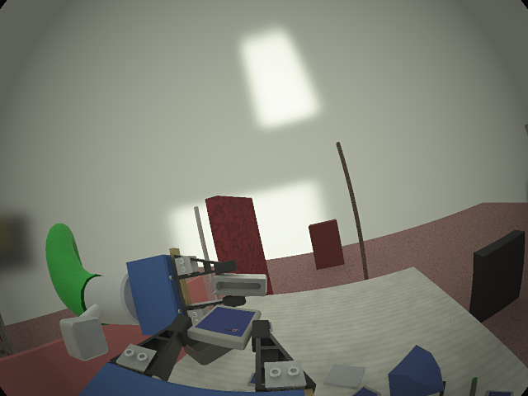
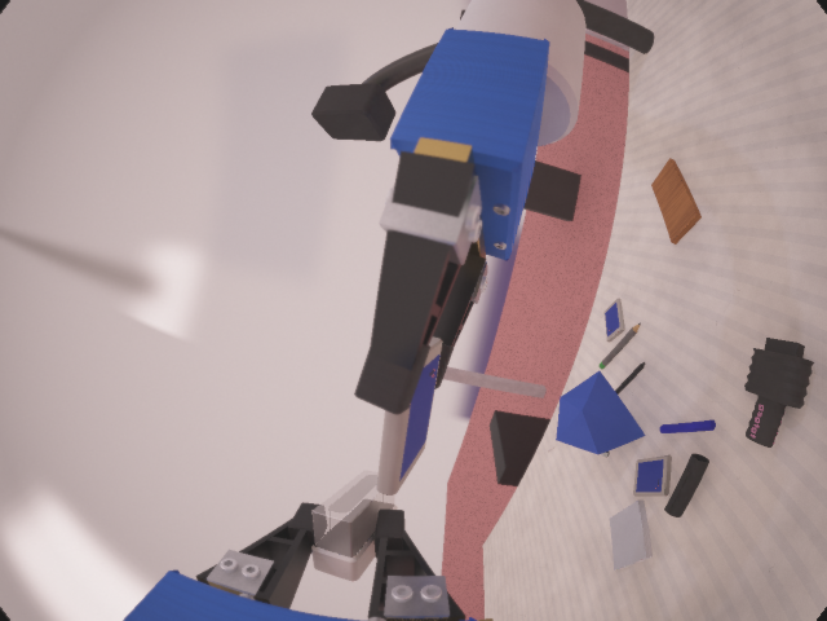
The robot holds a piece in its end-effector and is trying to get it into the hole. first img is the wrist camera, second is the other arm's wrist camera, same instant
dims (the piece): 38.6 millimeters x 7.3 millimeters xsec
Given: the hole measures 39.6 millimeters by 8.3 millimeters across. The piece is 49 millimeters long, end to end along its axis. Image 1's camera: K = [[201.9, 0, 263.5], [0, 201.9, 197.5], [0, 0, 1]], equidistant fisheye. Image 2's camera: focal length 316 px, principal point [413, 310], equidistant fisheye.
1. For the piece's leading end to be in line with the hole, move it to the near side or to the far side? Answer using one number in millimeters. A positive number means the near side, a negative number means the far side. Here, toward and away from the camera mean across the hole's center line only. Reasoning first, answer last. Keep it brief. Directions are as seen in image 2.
Leading end at [403, 467], hole at [358, 491]
Gap along the axis ≈ 13.9 mm
Pushed straight in, it lands at [402, 498]
Its miss has a component of 6.0 px to the near side
Scale that way ≈ 1.08 px/mm
Offset = 6.0 / 1.08 = 5.6 mm
Answer: -5.6
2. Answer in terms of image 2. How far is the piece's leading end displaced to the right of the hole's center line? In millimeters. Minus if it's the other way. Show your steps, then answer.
Leading end at [403, 467], hole at [358, 491]
Gap along the axis ≈ 13.9 mm
Pushed straight in, it lands at [402, 498]
Its miss has a component of 43.8 px right
Scale that way ≈ 2.51 px/mm
Offset = 43.8 / 2.51 = 17.5 mm
Answer: 17.5
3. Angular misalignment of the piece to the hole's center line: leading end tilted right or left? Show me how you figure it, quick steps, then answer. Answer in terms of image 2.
Leading end at [403, 467]
30 mm back along its center line: [413, 397]
If it were straight, that would be at [405, 391]
The difference has a component of 6.4 px right
At about 2.79 px/mm, that's 6.4 / 2.79 = 2.3 mm
Its rear end leans asin(2.3 / 30) = 4° that way, so its leading end points left
Answer: Left
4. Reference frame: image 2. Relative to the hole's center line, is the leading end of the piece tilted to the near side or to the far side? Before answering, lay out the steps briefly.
If it were straight, the piece would be seen about 68° from end-on
It's seen about 54° from end-on
Its rear end leans 68 - 54 = 14° to the near side, so its leading end points to the far side
Answer: Far side
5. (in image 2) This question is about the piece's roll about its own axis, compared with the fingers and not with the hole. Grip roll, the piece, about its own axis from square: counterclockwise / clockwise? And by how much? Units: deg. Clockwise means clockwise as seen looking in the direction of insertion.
2 degrees clockwise
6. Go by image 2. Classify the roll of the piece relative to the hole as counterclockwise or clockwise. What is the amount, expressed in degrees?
2 degrees clockwise
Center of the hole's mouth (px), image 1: [238, 287]
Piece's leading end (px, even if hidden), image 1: [237, 311]
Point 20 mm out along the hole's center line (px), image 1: [235, 290]
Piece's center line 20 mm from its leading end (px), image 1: [229, 321]
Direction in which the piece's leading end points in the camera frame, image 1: [0.18, 0.12, 0.98]
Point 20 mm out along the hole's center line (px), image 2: [358, 447]
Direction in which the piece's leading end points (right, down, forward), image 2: [-0.13, 0.98, 0.13]
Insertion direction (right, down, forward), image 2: [-0.03, 0.99, -0.11]
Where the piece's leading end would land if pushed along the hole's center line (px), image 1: [239, 307]
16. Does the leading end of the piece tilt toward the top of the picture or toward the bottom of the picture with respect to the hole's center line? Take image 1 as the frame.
Up
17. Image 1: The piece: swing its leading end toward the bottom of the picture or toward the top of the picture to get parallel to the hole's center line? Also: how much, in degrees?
9 degrees down
